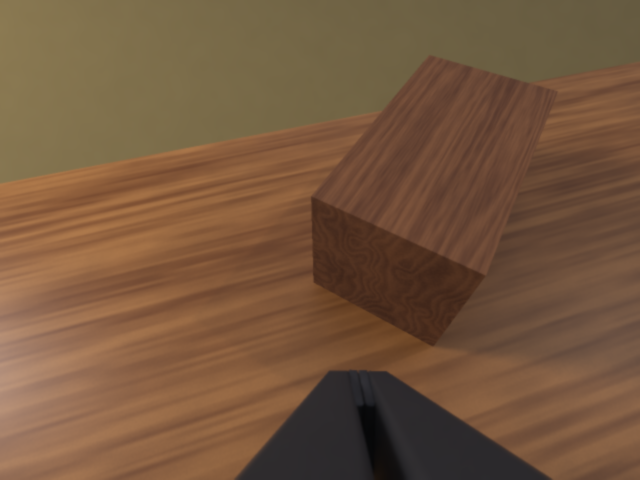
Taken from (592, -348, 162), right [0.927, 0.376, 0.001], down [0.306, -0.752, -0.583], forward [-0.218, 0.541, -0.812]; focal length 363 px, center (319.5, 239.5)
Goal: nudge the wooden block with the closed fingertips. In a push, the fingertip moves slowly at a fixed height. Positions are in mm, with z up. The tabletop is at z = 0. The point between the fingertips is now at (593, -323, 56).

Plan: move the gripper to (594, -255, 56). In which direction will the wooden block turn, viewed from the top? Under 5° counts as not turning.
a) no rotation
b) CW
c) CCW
a

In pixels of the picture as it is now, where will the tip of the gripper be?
(419, 221)

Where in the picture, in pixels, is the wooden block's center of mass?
(431, 190)

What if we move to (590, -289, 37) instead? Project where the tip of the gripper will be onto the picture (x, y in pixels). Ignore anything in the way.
(375, 316)

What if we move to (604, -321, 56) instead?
(400, 409)

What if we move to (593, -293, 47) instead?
(383, 316)

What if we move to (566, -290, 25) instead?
(314, 311)

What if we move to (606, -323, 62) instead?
(410, 417)
